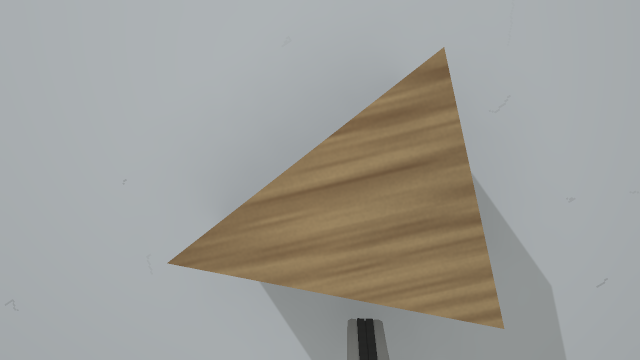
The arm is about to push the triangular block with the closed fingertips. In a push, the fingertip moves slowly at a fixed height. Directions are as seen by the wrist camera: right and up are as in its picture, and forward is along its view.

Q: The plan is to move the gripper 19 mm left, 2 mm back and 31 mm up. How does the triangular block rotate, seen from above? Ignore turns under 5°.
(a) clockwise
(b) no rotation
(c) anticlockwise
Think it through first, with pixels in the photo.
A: The push goes from [364, 326] to [298, 220].
In the photo, it goes mostly up.
The center of mass is at [362, 202]. Projected to the push's height, it's at [359, 195].
The push's line passes left of the center of mass.
Pushing up, left of the center of mass, turns it clockwise.
Answer: a

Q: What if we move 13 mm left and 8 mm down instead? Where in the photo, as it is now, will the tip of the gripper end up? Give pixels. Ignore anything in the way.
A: [321, 353]
